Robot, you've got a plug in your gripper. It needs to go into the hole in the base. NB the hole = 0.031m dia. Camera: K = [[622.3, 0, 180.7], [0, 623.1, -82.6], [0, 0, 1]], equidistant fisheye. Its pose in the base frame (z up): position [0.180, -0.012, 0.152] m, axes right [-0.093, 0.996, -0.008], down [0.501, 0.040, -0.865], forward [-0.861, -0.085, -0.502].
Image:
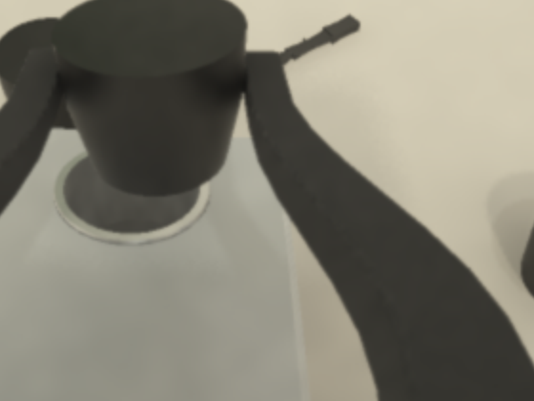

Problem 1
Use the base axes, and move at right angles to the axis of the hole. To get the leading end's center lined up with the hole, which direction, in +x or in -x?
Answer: -x

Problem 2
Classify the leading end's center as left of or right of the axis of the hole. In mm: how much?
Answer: Right, 5.8 mm

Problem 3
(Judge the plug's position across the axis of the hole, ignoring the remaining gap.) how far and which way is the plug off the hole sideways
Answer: 5.8 mm right

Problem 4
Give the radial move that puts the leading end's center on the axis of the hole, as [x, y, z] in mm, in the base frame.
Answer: [-14.9, -8.5, -3.6]

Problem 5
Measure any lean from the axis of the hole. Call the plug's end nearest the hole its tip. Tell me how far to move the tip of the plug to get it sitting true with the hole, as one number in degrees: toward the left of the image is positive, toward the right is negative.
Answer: 3.0°

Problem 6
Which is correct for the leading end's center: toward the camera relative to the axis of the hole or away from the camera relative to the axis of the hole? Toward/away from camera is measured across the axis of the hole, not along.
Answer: Toward

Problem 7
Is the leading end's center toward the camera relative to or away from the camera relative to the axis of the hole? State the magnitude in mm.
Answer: Toward, 16.5 mm

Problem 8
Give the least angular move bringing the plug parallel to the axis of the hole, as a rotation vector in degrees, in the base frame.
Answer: [-3, 0, -1]

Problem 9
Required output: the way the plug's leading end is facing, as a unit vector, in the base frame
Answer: [0.22, 0.06, -0.97]

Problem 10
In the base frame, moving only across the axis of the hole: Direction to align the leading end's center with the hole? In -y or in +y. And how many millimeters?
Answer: -y, 8.5 mm
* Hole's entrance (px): (131, 185)
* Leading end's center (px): (159, 151)
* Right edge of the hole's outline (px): (200, 183)
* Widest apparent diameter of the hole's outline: 137 px
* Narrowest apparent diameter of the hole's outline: 89 px
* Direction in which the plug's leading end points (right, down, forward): [0.05, 0.96, 0.29]
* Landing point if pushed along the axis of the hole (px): (160, 236)
